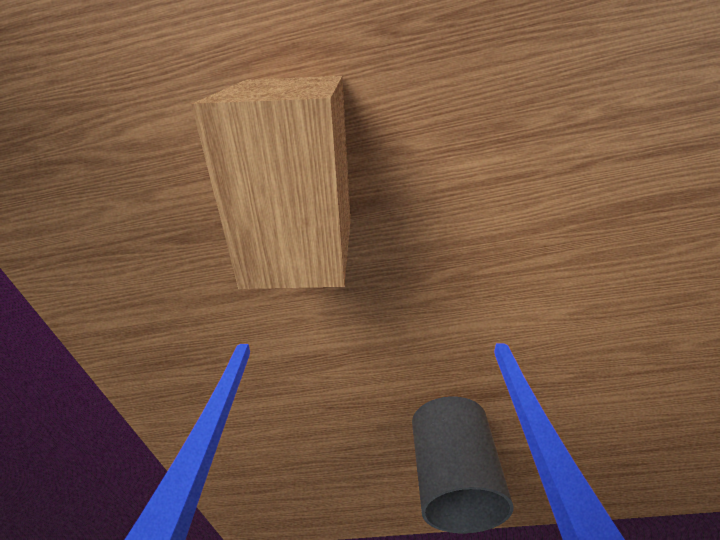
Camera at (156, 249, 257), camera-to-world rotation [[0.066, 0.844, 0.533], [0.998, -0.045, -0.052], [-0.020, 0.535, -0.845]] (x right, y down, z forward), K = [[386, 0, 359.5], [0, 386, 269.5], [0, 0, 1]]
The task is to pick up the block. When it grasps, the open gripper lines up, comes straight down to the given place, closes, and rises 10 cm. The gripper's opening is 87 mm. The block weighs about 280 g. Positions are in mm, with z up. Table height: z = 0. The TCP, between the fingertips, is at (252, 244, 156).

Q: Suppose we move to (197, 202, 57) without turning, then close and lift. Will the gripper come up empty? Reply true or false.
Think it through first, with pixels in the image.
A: Open fingertips: (195, 131) and (367, 128)
Their height above the table: 57 mm
Way in: clear.
The fingers overlap it by 28 mm from their tips.
Width at the pads: 58 mm
Once gripped, the pads press on it head-on.
Weight: about 280 g
Center of mass: (292, 177), 30 mm horizontally from the middle of where it's gripped
The pads can hold that.
Answer: false
